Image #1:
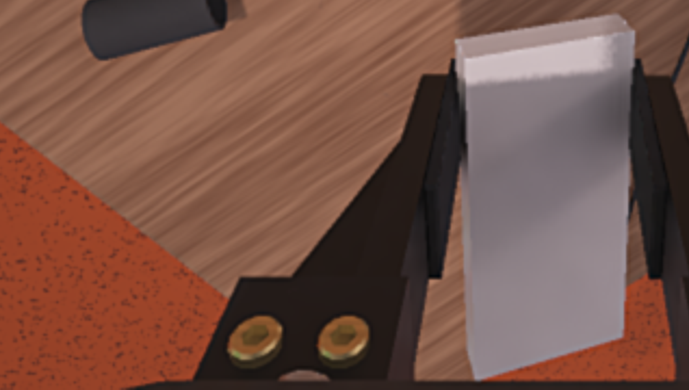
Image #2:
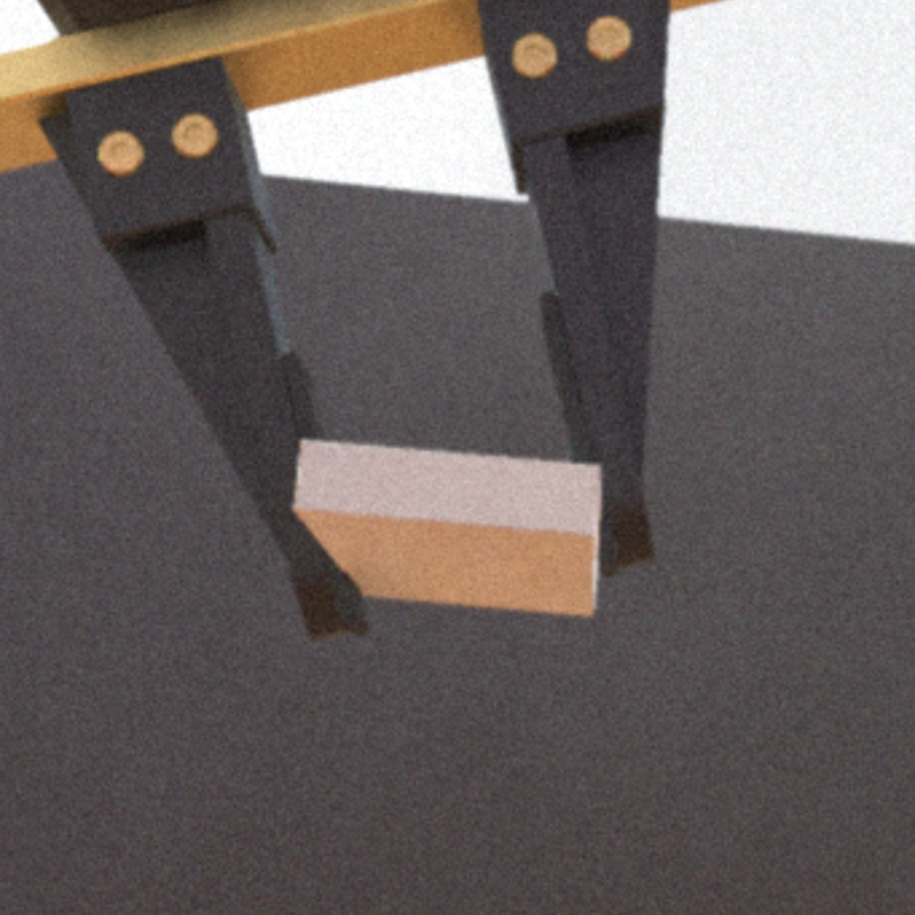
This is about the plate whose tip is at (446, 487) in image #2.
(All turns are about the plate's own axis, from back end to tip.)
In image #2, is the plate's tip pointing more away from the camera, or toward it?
Toward
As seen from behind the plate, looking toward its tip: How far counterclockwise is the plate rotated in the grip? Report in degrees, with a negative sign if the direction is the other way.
+18
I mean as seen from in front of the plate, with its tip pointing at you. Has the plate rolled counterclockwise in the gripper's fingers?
No
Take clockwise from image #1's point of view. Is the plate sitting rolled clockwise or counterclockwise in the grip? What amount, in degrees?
Counterclockwise, 18 degrees
